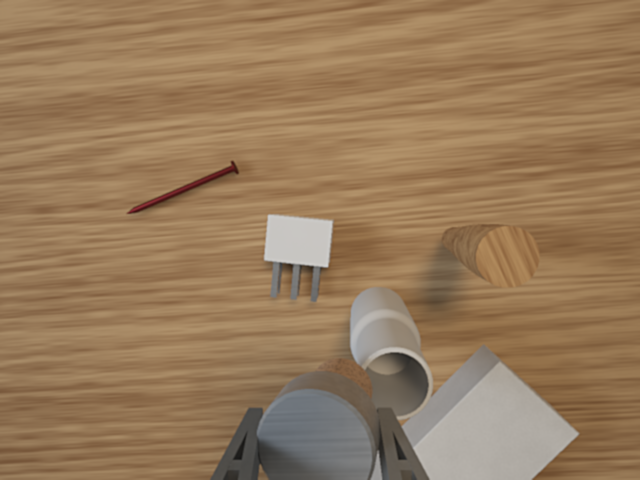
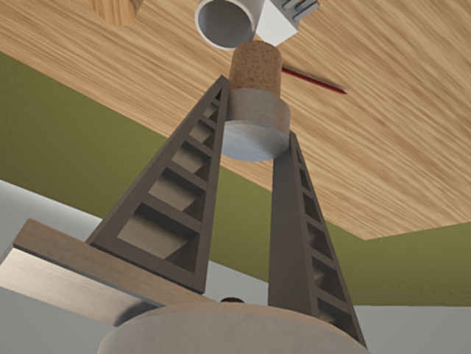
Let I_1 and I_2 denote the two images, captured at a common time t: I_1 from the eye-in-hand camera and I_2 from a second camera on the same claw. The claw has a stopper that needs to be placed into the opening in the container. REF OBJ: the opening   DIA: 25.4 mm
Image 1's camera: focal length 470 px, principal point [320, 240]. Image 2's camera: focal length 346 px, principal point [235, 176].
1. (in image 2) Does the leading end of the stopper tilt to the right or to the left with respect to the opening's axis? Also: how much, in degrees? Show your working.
Leading end at [257, 58]
30 mm back along its center line: [251, 112]
If it were straight, that would be at [243, 107]
The difference has a component of 8.8 px to the right
At about 2.28 px/mm, that's 8.8 / 2.28 = 3.9 mm
Its back end leans asin(3.9 / 30) = 7° that way, so its leading end points to the left
Final answer: Left, 7°

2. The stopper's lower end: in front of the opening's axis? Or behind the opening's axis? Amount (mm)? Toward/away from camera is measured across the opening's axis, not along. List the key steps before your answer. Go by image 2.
Image 2: leading end at [257, 58], opening at [224, 25]
Image 1: leading end at [341, 388], opening at [395, 384]
Let g be the gap along the axis, d the offset away from image 2's camera, and s the offset to the right in image 2
s ≈ 18.9 mm
In image 2 it looks 7.7 mm out along the axis: 0.65 g + 0.75 d - 0.06 s = 7.7
In image 1 it looks -2.4 mm out along the axis: 0.37 g - 0.91 d + 0.17 s = -2.4
Solving: g = 4.4 mm, d = 8.0 mm
Final answer: Behind, 8.0 mm

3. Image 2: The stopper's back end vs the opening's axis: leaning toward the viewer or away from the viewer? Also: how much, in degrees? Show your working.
If it were straight, the stopper would be seen about 44° from end-on
It's seen about 48° from end-on
Its back end leans 48 - 44 = 4° away from the viewer, so its leading end points toward the viewer
Final answer: Away, 4°

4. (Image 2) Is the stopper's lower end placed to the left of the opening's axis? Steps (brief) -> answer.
Leading end at [257, 58], opening at [224, 25]
Gap along the axis ≈ 4.5 mm
Pushed straight in, it lands at [258, 52]
Its miss has a component of 40.7 px to the right
Scale that way ≈ 2.15 px/mm
Offset = 40.7 / 2.15 = 18.9 mm
Final answer: No
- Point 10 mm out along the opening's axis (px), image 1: [397, 394]
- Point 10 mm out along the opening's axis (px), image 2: [219, 40]
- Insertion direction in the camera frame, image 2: [0.22, -0.86, 0.46]
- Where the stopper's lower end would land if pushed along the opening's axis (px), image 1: [341, 384]

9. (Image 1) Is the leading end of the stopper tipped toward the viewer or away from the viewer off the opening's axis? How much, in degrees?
Away, 1°
